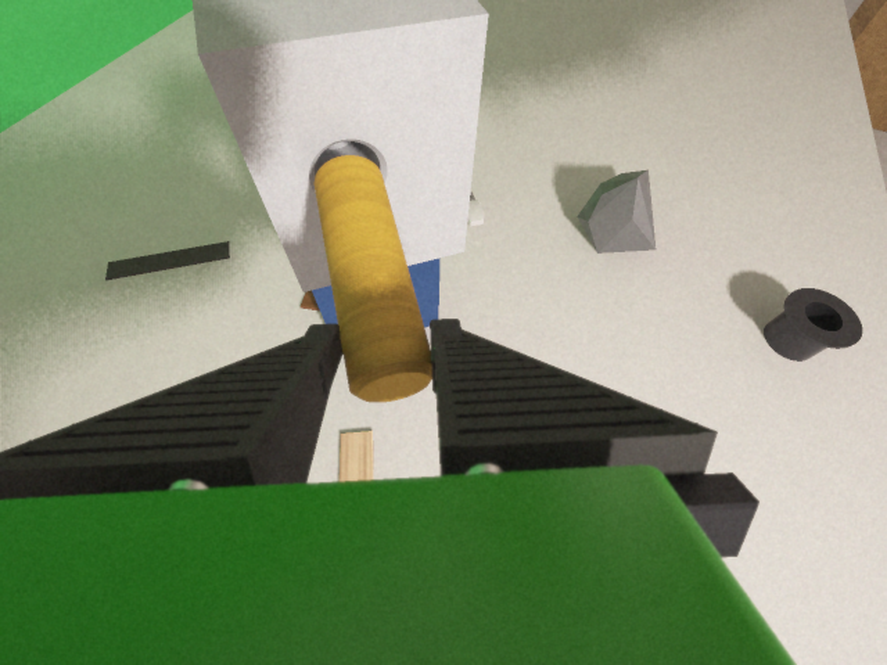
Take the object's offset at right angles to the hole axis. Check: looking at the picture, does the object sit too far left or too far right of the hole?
Too far left

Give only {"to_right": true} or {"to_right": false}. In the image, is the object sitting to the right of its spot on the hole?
{"to_right": false}

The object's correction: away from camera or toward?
Away from the camera.

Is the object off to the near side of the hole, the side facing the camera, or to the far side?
near

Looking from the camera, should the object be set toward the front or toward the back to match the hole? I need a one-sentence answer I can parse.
It should be set toward the back.

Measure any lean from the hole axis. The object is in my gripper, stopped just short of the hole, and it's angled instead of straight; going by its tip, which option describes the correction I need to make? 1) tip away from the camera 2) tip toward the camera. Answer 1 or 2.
1

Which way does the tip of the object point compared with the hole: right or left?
Right

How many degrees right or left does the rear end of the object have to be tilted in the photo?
5° right.
